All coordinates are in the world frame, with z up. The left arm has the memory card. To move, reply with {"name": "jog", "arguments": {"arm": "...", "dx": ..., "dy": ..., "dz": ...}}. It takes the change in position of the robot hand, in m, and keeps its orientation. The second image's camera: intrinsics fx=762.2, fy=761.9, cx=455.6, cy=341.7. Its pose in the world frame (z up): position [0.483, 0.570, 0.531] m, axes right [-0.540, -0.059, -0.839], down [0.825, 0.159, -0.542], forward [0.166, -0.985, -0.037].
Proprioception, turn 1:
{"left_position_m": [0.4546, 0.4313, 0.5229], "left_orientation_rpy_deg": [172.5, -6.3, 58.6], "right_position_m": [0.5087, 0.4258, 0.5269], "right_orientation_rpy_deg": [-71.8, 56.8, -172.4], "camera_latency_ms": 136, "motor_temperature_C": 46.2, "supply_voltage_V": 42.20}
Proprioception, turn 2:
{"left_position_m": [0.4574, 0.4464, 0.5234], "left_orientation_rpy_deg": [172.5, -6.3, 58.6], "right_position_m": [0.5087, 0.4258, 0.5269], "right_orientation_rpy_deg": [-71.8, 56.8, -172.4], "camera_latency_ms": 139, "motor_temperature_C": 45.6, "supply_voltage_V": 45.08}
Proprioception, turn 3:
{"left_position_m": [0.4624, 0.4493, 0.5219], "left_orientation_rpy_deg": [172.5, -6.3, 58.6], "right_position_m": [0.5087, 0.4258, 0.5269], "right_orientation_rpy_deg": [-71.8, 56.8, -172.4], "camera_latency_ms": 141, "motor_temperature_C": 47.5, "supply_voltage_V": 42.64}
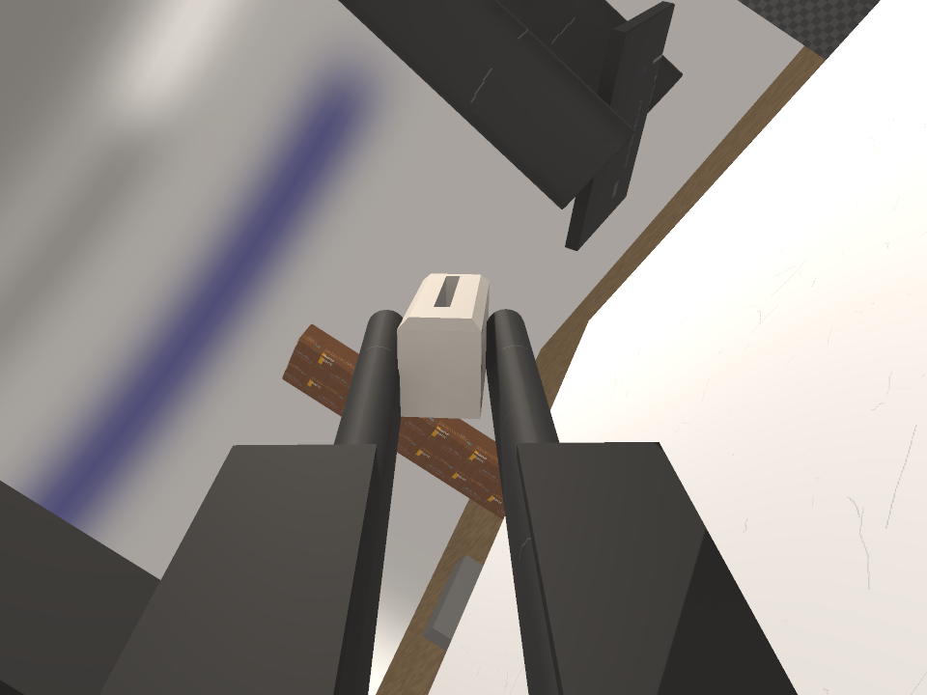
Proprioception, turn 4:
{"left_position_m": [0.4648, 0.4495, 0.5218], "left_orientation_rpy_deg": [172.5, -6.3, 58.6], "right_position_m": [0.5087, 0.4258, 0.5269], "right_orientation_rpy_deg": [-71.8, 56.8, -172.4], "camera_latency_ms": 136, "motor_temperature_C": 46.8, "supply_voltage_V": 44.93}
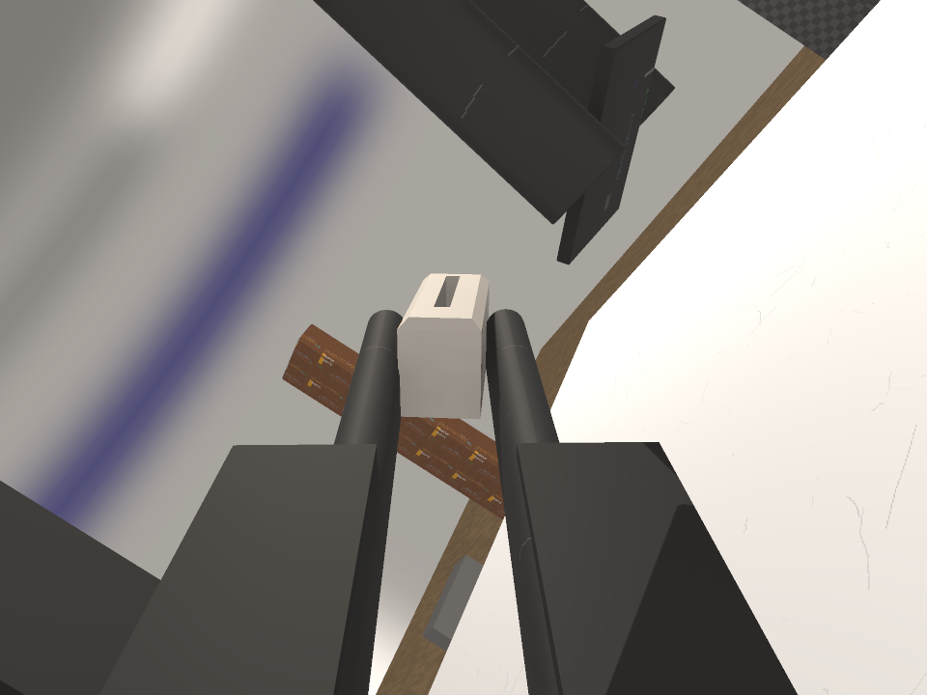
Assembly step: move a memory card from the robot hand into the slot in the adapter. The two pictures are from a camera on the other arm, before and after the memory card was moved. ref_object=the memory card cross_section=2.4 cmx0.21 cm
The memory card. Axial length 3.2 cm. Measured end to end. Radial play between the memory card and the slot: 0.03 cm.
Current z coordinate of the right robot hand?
0.5269

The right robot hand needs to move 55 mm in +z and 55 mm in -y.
{"name": "jog", "arguments": {"arm": "right", "dx": 0.0000, "dy": -0.0550, "dz": 0.0550}}

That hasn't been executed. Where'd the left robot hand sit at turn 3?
[0.4624, 0.4493, 0.5219]
